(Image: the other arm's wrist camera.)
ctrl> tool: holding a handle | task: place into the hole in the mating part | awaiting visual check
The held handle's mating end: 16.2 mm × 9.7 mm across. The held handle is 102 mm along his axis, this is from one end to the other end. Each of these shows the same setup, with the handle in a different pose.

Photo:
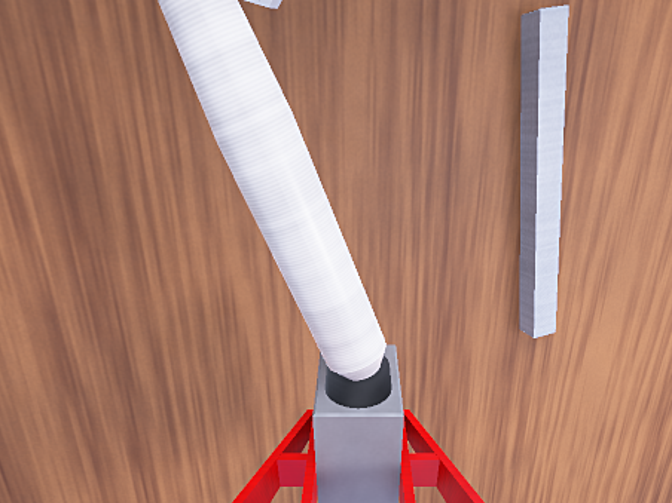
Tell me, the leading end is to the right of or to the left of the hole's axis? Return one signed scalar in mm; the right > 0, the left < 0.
0.4
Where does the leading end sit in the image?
(360, 362)
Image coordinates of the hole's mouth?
(358, 375)
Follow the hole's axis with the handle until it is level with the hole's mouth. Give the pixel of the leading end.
(360, 381)

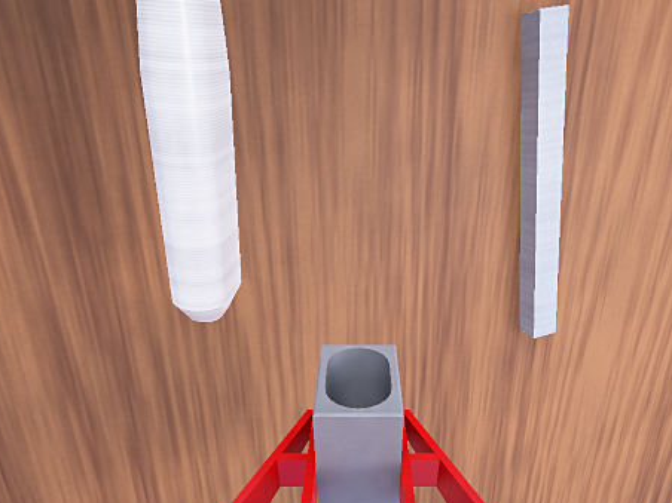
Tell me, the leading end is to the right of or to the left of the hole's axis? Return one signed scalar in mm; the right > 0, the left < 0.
-24.7
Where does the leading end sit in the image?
(210, 309)
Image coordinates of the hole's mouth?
(358, 375)
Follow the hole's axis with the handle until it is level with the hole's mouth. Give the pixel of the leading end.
(215, 339)

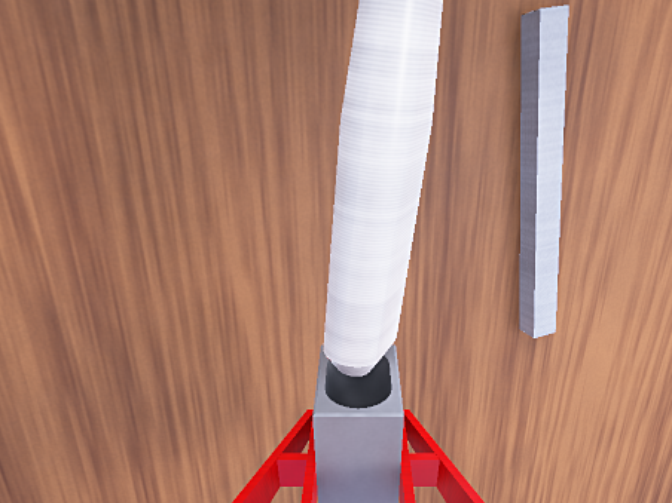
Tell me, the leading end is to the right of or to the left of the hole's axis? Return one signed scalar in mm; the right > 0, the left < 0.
0.1
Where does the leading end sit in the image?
(358, 360)
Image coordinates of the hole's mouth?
(358, 375)
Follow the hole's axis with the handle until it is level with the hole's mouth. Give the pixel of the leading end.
(358, 368)

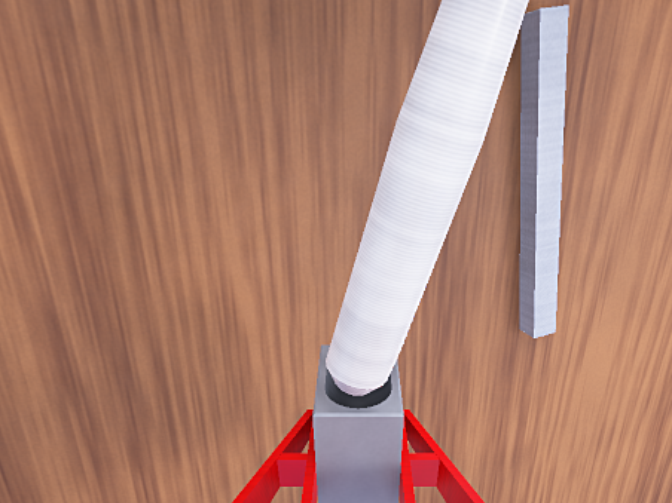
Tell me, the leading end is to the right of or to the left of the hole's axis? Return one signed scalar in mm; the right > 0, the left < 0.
-0.3
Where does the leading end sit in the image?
(356, 376)
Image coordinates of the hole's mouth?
(358, 375)
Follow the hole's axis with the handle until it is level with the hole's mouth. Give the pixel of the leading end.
(356, 392)

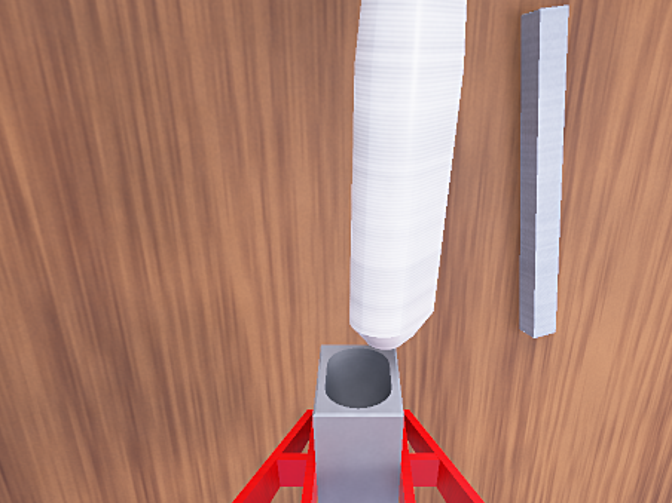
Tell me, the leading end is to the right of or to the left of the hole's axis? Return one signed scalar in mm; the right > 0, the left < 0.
5.3
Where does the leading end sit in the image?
(391, 335)
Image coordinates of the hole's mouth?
(358, 375)
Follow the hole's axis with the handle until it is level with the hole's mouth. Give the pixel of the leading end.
(389, 373)

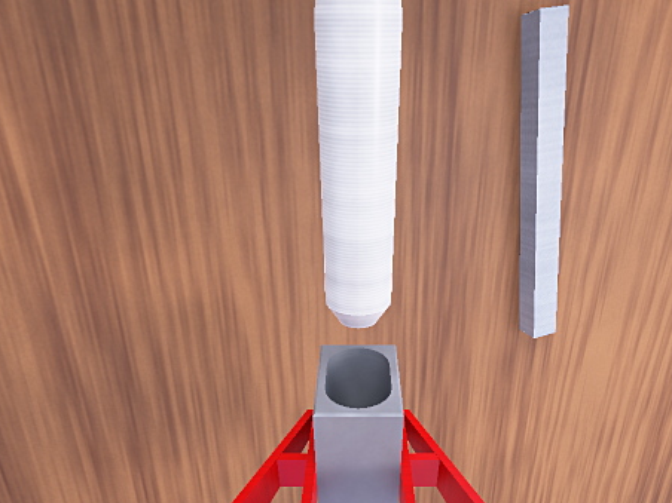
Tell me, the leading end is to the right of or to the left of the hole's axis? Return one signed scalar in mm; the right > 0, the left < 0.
0.0
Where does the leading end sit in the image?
(358, 312)
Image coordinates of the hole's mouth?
(358, 375)
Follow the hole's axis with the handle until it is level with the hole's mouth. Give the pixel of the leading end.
(358, 375)

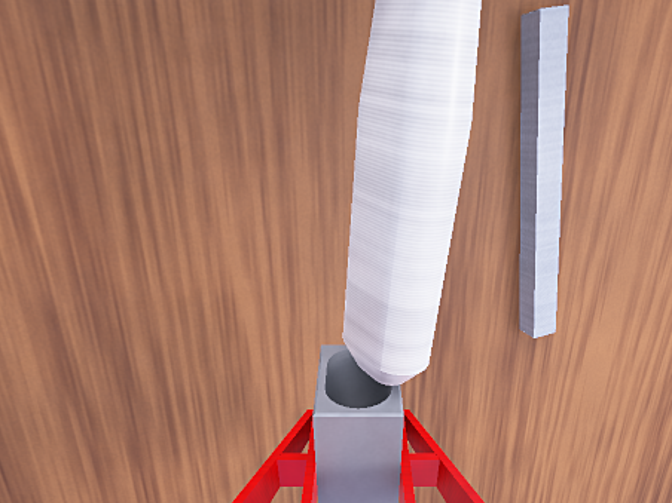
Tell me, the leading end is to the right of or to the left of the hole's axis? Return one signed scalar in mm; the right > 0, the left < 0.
4.0
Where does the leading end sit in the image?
(382, 369)
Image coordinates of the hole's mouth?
(358, 375)
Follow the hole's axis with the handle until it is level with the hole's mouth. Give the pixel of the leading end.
(381, 383)

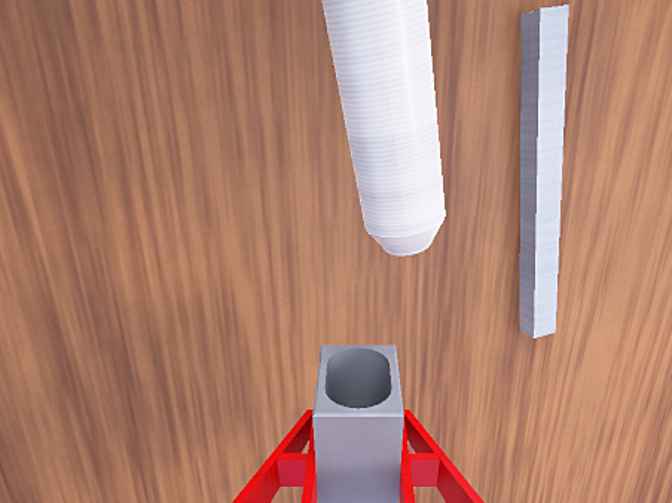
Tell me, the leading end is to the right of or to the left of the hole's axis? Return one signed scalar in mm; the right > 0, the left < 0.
6.6
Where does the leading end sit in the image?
(406, 238)
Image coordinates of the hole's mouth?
(358, 375)
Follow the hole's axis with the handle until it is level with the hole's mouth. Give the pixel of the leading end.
(397, 401)
